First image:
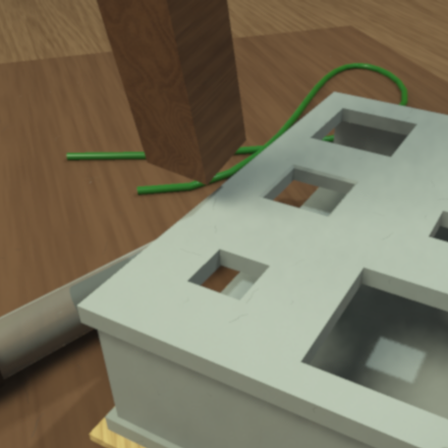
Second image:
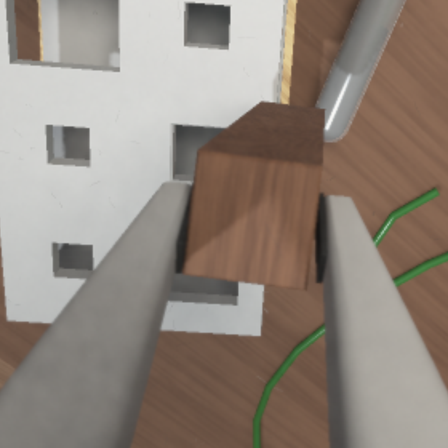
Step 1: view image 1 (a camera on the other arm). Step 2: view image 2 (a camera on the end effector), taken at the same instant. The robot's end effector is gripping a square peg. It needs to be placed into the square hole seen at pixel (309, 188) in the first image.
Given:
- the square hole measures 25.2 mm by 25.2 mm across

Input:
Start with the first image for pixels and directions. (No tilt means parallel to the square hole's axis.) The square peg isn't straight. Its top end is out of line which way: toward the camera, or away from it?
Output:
toward
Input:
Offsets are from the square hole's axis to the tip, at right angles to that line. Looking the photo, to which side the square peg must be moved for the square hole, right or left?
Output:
Right
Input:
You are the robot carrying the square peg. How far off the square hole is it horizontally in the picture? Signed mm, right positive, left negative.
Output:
-39.3 mm
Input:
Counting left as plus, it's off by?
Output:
39.3 mm
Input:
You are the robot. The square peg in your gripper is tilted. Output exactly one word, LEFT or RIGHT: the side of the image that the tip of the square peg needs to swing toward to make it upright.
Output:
LEFT
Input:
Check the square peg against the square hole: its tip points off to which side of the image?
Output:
Right
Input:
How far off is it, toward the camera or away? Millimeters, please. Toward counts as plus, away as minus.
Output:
-2.4 mm
